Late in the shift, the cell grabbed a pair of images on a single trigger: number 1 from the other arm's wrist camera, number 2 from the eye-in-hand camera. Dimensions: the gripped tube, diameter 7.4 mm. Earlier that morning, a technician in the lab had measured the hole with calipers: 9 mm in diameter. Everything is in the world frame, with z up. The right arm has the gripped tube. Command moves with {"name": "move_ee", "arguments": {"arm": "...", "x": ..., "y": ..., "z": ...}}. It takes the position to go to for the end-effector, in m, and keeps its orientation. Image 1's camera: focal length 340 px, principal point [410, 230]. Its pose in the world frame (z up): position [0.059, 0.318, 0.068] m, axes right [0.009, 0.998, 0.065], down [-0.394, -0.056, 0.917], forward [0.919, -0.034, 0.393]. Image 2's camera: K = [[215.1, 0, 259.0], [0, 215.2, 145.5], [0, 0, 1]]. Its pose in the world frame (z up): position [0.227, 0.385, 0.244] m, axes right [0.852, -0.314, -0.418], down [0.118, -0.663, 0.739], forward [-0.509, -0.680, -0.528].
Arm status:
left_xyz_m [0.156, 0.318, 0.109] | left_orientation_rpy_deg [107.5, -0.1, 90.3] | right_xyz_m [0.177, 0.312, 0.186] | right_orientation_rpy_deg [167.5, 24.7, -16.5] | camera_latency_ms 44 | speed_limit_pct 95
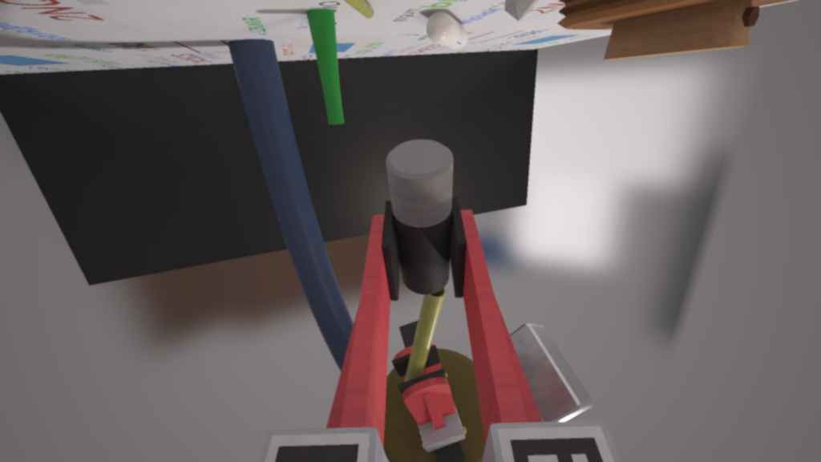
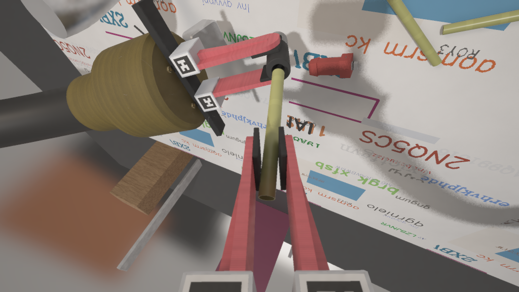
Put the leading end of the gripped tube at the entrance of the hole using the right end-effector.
{"name": "move_ee", "arguments": {"arm": "right", "x": 0.172, "y": 0.309, "z": 0.177}}
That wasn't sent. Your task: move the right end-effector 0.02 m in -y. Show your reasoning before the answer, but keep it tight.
Now at [0.177, 0.312, 0.186]
Move by [0.000, -0.020, 0.000]
x: 0.177 + 0.000 = 0.177
y: 0.312 - 0.020 = 0.292
z: 0.186 + 0.000 = 0.186
Answer: {"name": "move_ee", "arguments": {"arm": "right", "x": 0.177, "y": 0.292, "z": 0.186}}
